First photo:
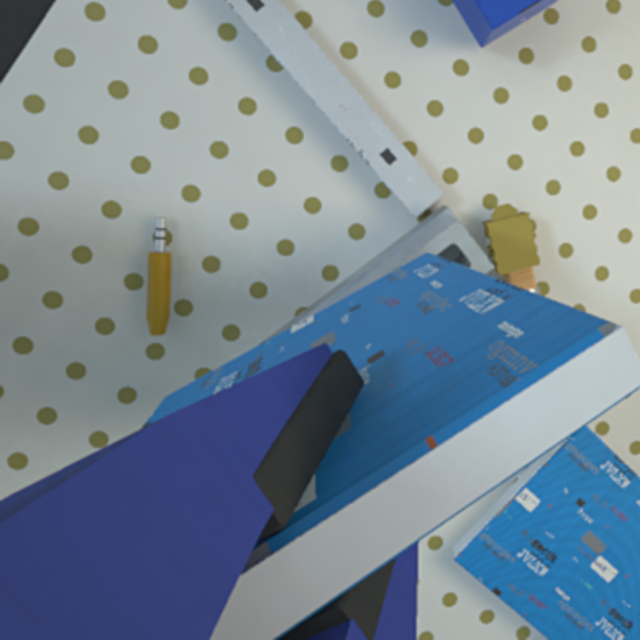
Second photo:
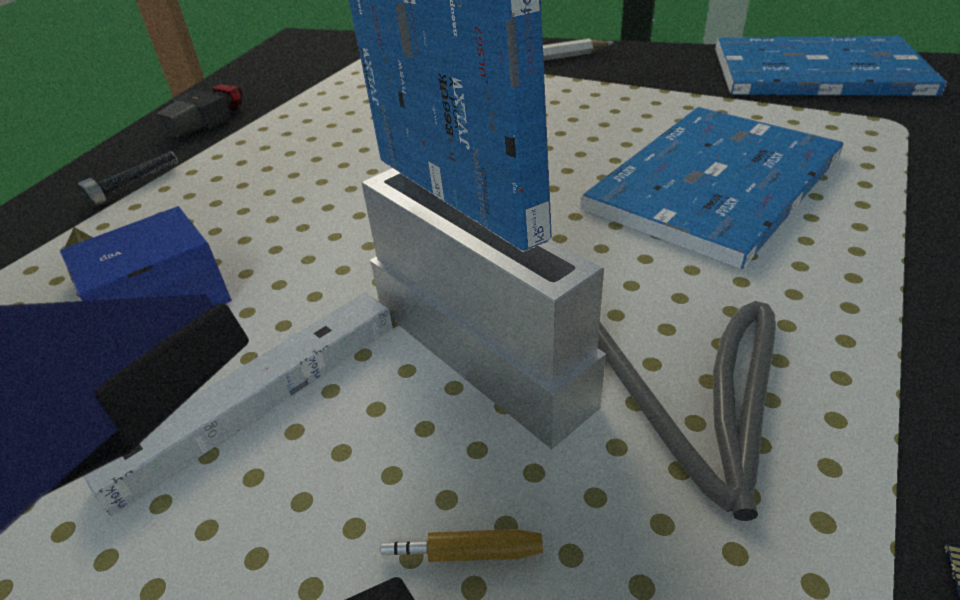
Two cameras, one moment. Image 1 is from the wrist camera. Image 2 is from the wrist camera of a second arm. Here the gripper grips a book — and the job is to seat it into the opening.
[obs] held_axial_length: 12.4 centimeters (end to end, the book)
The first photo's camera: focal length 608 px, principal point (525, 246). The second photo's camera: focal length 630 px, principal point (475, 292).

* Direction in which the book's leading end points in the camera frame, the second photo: [0.11, 0.83, 0.54]
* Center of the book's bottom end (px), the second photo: (453, 195)
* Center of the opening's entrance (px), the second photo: (468, 219)
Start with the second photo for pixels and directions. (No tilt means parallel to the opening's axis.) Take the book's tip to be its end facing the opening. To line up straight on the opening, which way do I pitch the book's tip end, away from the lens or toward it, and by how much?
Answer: Away from the lens, 7°
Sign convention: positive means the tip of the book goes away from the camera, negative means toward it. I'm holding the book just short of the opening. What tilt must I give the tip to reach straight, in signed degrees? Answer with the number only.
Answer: 7
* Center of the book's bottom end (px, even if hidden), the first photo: (312, 333)
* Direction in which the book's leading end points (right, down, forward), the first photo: [-0.33, -0.06, 0.94]
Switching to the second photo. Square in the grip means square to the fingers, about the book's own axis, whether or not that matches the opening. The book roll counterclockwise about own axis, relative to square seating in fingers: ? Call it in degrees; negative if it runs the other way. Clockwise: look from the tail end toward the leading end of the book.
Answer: -1
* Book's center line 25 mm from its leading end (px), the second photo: (441, 110)
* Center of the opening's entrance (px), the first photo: (361, 331)
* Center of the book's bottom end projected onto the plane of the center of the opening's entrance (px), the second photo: (458, 244)
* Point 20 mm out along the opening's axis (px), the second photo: (464, 164)
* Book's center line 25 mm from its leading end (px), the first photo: (312, 352)
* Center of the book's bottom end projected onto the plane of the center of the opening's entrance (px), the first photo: (319, 320)
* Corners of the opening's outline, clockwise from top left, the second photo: (381, 181), (404, 170), (578, 267), (553, 284)
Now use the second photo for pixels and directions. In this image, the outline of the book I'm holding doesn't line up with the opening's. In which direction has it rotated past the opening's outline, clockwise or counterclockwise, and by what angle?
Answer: Clockwise, 10°.
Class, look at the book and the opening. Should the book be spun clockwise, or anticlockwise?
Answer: anticlockwise
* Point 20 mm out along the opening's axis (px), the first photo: (358, 347)
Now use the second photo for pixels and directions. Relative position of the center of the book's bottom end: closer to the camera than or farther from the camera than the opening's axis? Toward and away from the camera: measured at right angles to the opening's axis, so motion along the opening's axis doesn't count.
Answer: Closer
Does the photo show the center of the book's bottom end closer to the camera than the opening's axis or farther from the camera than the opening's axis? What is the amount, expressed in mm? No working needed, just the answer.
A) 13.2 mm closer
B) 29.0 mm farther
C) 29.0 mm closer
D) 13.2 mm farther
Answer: A
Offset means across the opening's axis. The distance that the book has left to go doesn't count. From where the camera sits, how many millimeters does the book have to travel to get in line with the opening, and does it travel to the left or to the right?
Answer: 4.1 mm, to the right
